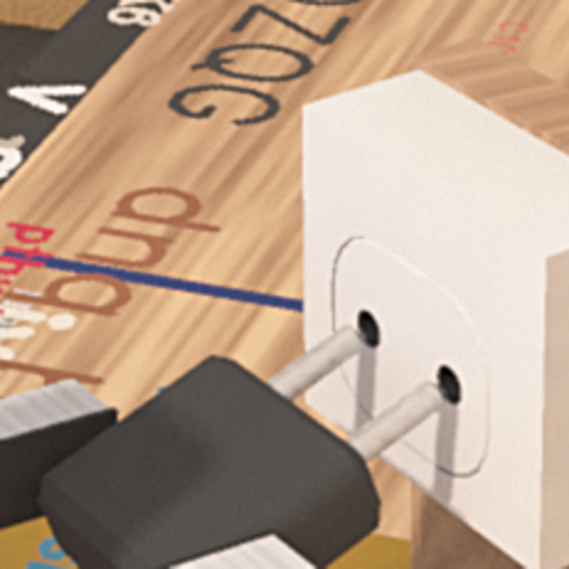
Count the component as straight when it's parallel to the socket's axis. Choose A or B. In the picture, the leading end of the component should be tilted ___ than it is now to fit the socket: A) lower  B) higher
A

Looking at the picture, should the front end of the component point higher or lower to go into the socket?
lower

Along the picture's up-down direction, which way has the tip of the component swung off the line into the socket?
Upward

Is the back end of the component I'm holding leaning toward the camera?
No.
